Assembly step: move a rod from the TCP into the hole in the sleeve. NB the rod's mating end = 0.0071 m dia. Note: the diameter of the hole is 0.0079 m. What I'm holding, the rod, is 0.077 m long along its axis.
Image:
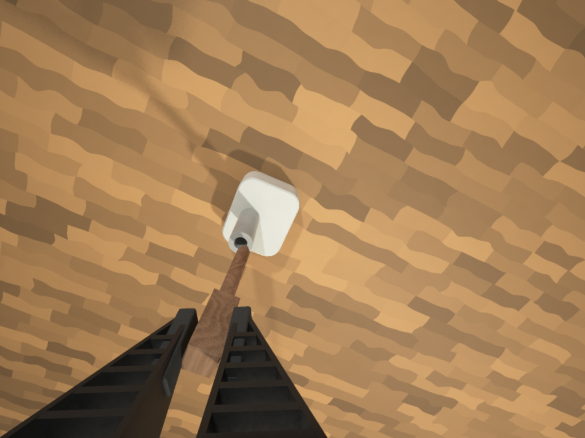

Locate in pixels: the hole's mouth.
(240, 243)
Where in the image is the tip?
(244, 248)
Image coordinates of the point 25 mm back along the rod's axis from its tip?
(235, 273)
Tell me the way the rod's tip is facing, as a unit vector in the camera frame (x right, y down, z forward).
[0.04, -0.39, 0.92]
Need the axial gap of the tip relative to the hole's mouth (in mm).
3.6 mm
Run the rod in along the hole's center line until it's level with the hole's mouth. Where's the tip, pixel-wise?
(245, 245)
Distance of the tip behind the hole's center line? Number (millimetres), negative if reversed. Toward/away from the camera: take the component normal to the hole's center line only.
0.6
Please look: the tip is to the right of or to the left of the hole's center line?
Right
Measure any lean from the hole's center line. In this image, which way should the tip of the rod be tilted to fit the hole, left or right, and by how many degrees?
Left, 2 degrees
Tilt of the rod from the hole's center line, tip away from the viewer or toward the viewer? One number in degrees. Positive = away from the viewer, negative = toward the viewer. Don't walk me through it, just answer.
-1
